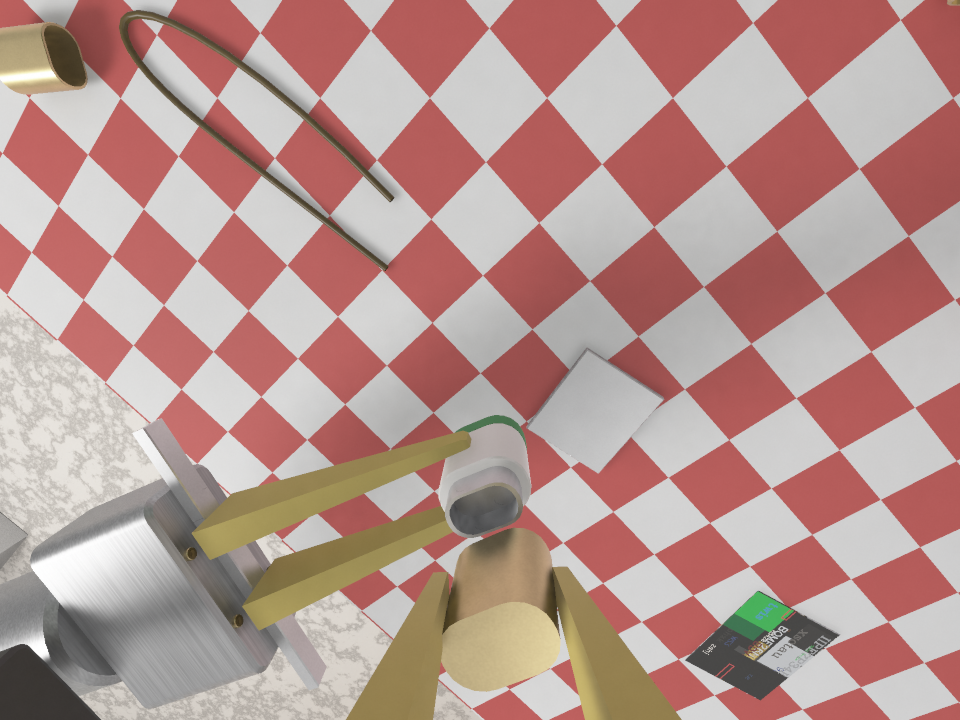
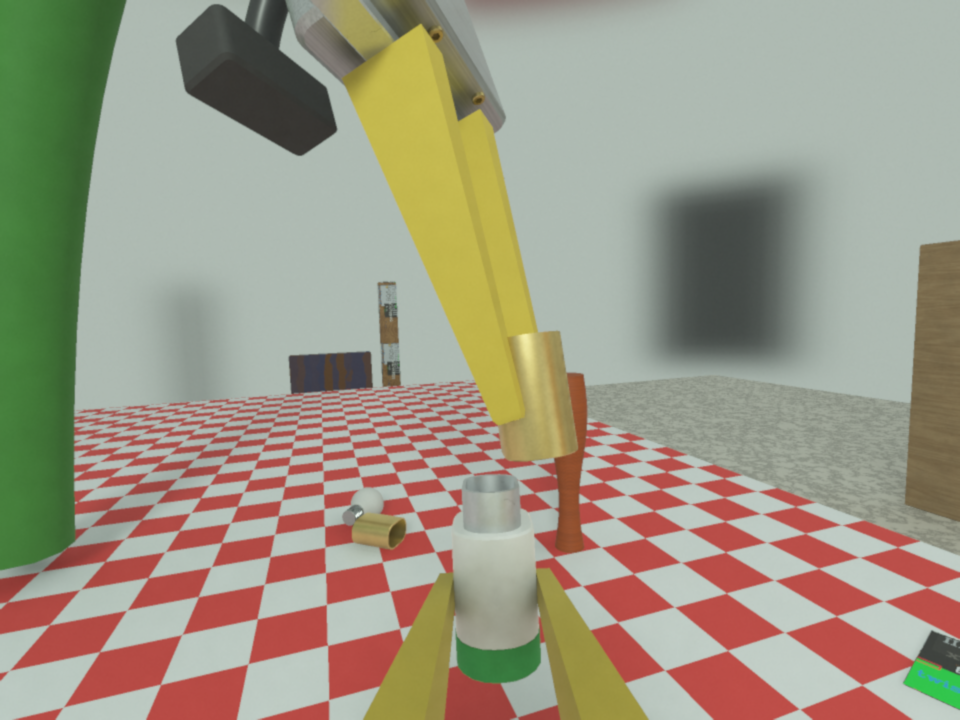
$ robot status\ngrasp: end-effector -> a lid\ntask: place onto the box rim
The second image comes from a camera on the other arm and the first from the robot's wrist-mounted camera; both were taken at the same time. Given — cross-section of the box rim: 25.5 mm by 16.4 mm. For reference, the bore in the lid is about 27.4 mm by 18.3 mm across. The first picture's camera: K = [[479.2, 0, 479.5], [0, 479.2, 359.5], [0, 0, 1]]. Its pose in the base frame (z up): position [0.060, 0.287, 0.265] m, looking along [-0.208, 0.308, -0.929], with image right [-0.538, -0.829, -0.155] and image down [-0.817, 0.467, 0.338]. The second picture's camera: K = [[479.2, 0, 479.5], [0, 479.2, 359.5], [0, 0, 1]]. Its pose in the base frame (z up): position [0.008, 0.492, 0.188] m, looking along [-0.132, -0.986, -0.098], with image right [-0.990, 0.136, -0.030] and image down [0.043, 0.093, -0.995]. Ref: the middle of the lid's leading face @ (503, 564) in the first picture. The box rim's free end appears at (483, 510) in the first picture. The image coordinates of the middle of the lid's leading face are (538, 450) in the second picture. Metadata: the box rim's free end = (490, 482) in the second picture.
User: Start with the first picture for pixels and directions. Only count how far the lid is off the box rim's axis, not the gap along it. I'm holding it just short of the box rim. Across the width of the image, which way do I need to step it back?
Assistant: To the left.

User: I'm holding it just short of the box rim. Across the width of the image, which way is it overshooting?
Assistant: To the right.

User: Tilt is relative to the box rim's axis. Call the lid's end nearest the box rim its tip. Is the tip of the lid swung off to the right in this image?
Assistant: Yes.

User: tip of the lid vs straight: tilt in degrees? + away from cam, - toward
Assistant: +5°

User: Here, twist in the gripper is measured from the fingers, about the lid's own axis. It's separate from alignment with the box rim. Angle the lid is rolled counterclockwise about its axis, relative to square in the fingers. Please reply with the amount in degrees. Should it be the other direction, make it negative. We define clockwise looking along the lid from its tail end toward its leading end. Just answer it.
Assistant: 24

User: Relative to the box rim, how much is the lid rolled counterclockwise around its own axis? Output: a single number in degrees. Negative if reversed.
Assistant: 3

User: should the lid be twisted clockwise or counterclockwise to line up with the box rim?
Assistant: clockwise

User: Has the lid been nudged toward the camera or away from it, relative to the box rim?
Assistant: Away from it

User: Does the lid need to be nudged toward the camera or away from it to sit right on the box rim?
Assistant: Toward it

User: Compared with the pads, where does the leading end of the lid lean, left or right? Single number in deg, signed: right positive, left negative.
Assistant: 4

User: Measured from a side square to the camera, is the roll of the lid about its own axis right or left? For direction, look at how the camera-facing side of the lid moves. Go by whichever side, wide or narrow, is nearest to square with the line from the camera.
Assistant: left
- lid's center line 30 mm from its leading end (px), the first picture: (499, 636)
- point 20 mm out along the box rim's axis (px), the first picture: (481, 551)
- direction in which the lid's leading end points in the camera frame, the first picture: [0.08, -0.18, 0.98]
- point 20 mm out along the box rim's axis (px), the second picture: (486, 414)
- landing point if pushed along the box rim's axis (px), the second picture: (539, 480)
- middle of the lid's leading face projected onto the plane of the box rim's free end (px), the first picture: (503, 546)

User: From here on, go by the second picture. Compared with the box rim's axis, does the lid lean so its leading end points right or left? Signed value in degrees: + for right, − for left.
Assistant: 6

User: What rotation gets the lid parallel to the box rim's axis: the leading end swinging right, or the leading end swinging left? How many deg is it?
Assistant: left, 6 deg

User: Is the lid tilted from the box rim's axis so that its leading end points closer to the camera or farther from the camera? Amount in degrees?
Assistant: farther, 1 deg
